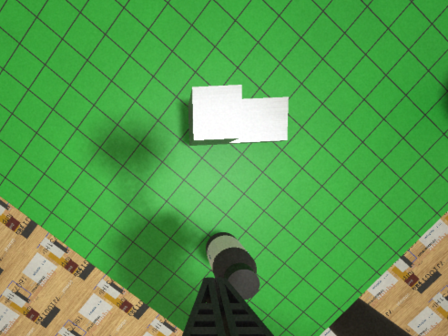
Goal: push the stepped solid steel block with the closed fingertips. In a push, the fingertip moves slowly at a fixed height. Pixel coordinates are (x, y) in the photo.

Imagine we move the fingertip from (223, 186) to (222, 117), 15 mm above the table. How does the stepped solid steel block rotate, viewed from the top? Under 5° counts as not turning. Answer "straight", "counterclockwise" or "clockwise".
straight
